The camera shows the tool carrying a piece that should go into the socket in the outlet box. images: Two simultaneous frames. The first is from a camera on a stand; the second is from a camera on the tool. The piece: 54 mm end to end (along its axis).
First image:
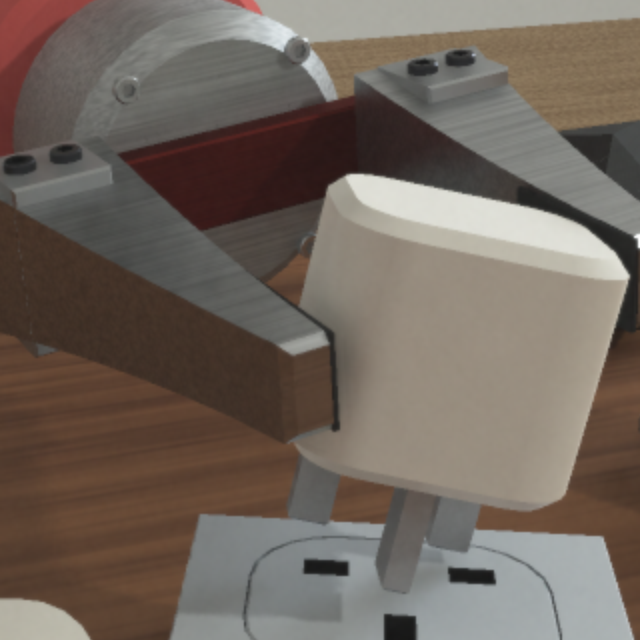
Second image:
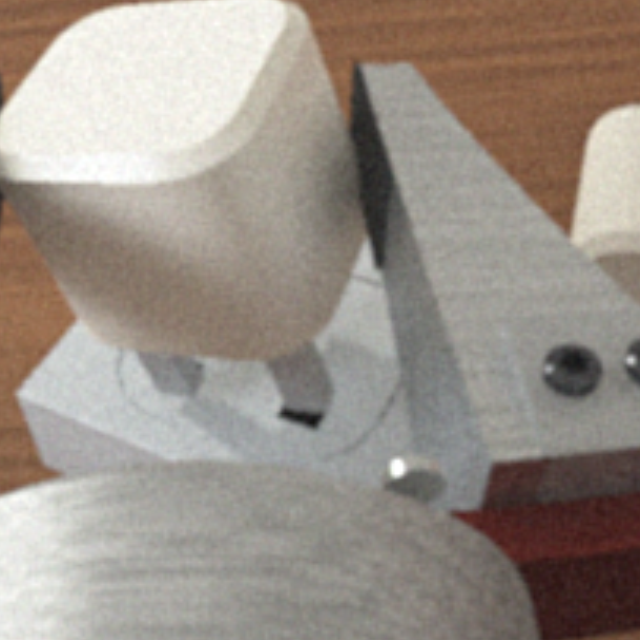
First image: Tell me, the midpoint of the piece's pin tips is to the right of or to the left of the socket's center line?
Left
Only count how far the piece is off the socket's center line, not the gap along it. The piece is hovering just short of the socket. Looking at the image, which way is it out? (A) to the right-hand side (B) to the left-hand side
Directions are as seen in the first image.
B
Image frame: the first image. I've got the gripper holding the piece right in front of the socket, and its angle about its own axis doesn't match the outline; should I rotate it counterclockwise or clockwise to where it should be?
Rotate it 7° clockwise.
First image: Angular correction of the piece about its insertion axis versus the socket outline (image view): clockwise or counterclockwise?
clockwise
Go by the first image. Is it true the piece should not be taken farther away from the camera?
Yes
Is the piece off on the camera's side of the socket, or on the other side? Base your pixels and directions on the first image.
the other side
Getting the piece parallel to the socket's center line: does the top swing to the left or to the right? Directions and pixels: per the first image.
Left
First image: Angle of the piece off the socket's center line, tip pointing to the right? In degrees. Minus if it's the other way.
-12
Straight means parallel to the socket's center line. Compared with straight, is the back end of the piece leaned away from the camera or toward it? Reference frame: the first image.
Away from the camera
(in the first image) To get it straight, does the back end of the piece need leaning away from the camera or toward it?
Toward the camera
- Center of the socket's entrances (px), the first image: (399, 603)
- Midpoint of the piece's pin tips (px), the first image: (383, 558)
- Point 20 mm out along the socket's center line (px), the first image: (404, 480)
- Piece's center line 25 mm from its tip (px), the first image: (425, 402)
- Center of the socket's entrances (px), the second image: (268, 347)
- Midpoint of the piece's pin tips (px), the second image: (268, 346)
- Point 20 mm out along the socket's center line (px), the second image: (256, 259)
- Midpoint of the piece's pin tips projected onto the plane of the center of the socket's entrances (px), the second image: (271, 368)
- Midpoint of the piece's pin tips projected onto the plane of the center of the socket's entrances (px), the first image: (382, 590)
